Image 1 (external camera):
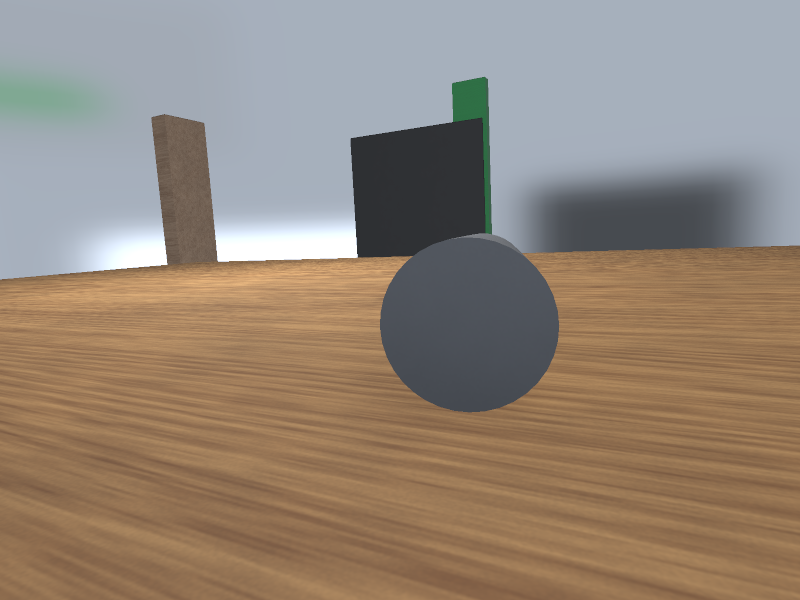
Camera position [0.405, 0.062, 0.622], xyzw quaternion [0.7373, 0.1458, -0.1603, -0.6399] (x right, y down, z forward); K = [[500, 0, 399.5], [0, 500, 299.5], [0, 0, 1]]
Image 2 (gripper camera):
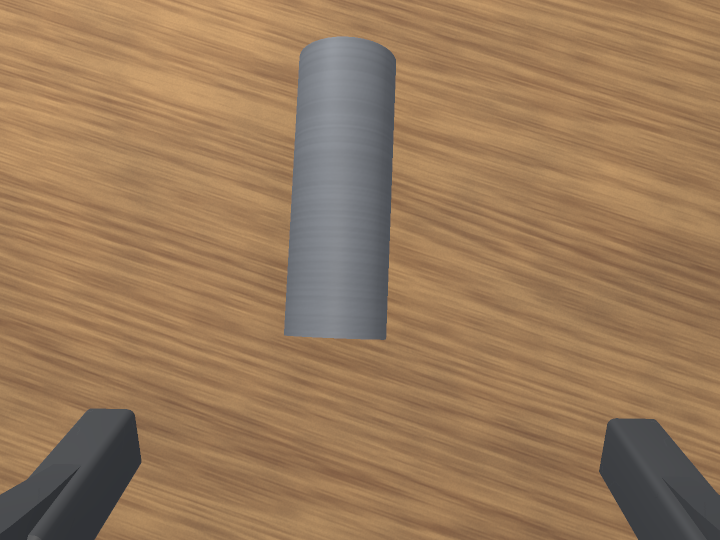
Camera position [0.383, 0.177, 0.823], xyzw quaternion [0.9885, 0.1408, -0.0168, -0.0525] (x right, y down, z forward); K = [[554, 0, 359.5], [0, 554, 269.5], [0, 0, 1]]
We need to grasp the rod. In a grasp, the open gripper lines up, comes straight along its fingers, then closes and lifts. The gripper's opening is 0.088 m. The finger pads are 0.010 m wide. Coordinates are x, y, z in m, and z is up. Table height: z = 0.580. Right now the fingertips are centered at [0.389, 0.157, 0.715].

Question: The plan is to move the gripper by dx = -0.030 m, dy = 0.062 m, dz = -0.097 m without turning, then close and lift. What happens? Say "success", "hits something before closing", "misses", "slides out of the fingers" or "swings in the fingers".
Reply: slides out of the fingers
